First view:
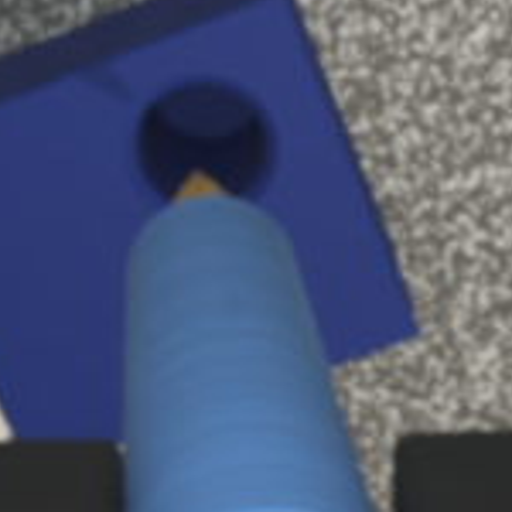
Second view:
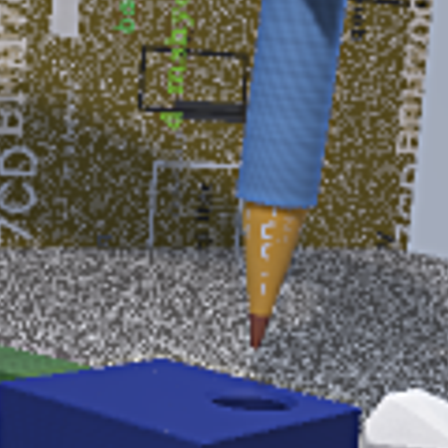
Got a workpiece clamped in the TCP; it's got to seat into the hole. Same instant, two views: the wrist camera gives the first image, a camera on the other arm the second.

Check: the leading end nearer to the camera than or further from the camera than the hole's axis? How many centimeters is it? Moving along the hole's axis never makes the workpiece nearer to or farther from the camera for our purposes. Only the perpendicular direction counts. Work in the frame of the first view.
0.0 cm
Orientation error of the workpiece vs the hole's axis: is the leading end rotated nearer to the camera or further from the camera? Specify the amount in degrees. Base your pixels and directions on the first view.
further, 2°
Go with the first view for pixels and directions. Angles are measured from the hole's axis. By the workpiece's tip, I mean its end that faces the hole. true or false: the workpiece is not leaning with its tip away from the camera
false
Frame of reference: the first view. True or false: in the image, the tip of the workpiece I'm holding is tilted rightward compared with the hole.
False
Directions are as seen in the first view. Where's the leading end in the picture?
[197, 177]
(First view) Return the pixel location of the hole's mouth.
[200, 150]
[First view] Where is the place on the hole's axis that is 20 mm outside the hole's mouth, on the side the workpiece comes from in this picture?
[195, 196]
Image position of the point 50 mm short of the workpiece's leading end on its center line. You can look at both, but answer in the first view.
[219, 328]
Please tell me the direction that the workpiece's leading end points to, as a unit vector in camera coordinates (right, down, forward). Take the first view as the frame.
[-0.09, -0.27, 0.96]
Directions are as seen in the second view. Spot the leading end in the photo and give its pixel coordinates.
[255, 348]
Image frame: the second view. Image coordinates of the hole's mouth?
[251, 399]
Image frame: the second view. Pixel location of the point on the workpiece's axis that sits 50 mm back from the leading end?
[284, 138]
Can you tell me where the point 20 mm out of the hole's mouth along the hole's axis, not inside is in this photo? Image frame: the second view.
[257, 317]
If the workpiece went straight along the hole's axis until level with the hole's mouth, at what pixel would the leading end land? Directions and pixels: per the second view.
[250, 399]
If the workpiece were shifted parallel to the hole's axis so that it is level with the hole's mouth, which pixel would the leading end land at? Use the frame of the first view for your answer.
[200, 150]
